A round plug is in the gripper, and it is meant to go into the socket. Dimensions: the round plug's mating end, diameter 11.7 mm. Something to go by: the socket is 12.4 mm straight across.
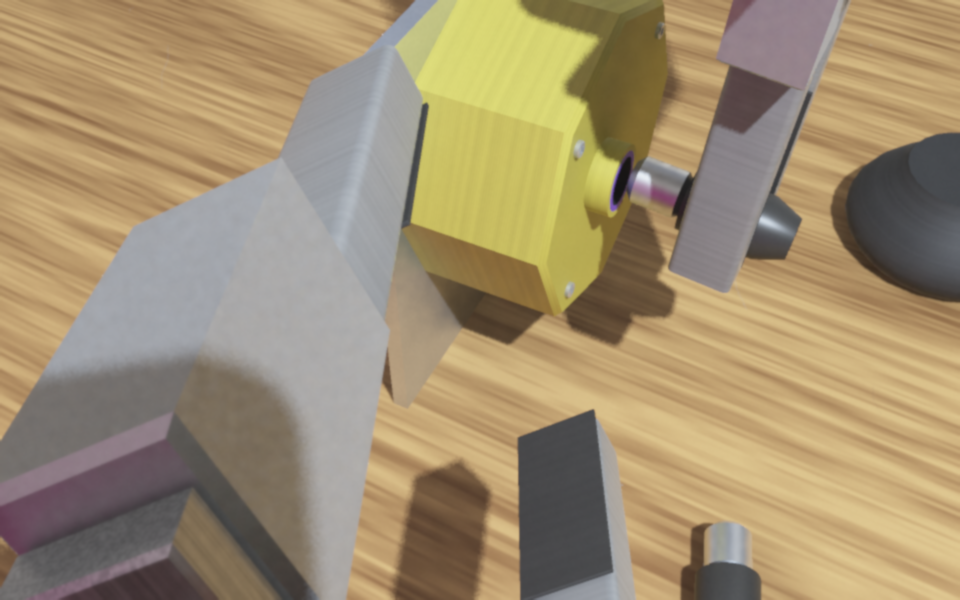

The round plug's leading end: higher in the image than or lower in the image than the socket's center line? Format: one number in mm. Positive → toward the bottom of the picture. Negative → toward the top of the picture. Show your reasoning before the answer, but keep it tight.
Tip at (633, 176), socket at (621, 181)
Gap along the axis ≈ 2.9 mm
Pushed straight in, it lands at (621, 173)
Its miss has a component of 7.7 px toward the top of the picture
Scale that way ≈ 4.2 px/mm
Offset = 7.7 / 4.2 = 1.8 mm
Final answer: -1.8
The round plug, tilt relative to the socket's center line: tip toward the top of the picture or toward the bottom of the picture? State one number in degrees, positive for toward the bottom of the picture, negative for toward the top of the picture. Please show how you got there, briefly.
Tip at (633, 176)
30 mm back along its center line: (752, 223)
If it were straight, that would be at (755, 213)
The difference has a component of 9.9 px toward the bottom of the picture
At about 4.37 px/mm, that's 9.9 / 4.37 = 2.3 mm
Its tail end leans asin(2.3 / 30) = 4° that way, so its tip points toward the top of the picture
Final answer: -4
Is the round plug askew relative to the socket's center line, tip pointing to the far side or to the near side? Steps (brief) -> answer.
If it were straight, the round plug would be seen about 77° from end-on
It's seen about 81° from end-on
Its tail end leans 81 - 77 = 4° to the far side, so its tip points to the near side
Final answer: near side
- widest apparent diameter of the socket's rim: 51 px
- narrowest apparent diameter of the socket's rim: 12 px
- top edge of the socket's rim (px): (629, 156)
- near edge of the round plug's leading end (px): (630, 175)
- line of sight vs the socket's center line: 77°
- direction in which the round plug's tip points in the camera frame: [-0.89, -0.39, 0.24]
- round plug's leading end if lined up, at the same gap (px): (633, 184)
